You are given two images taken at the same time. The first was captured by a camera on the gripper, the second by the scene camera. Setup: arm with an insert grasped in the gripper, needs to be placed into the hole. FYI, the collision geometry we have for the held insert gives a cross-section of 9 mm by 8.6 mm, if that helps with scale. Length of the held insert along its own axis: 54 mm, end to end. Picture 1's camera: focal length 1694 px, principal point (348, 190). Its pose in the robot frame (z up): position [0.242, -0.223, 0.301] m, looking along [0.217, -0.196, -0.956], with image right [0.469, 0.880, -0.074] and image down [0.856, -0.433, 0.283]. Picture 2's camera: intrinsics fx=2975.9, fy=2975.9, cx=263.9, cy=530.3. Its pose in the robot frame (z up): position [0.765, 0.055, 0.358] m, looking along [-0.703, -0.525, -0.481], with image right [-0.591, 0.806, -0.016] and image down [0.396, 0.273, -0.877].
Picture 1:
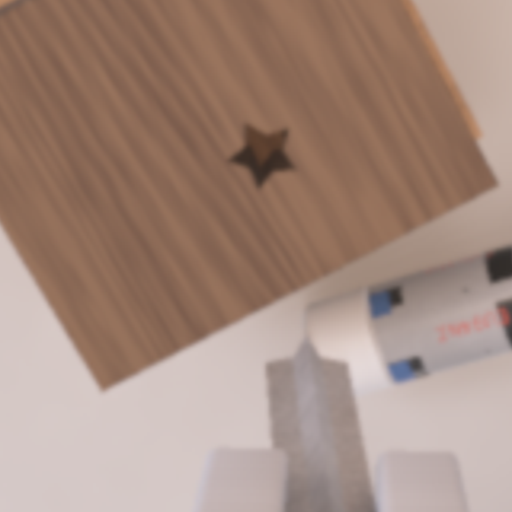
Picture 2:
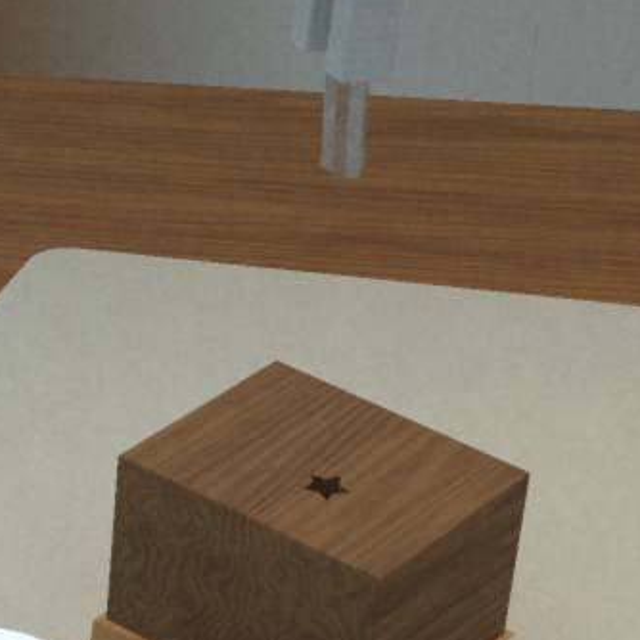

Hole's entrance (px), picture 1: (263, 154)
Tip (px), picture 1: (306, 374)
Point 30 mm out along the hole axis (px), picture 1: (261, 198)
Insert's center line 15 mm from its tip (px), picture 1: (314, 435)
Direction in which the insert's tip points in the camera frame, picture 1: [-0.08, -0.30, 0.95]
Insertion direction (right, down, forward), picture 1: [-0.04, -0.23, 0.97]
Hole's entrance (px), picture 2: (326, 486)
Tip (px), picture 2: (343, 169)
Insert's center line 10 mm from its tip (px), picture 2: (345, 126)
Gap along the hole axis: 8.2 cm
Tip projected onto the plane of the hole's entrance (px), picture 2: (305, 504)
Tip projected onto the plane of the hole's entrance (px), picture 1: (298, 202)

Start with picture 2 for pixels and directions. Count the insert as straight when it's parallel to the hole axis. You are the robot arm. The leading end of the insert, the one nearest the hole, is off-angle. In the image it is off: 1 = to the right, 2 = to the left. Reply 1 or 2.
1

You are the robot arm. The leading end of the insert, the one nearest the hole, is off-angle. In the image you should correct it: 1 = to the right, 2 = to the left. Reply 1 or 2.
2

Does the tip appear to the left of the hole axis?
Yes

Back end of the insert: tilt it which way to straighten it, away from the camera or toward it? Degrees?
Away from the camera, 4°

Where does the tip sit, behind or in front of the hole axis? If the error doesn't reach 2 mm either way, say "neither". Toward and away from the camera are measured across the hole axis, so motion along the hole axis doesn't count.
In front

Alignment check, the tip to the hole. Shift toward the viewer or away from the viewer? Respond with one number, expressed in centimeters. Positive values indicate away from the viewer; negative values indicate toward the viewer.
0.8

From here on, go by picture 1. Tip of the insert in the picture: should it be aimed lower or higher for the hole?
lower

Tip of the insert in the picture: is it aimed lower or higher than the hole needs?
higher

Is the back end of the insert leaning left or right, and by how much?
Right, 2°

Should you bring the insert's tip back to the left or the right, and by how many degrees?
The right, 2°
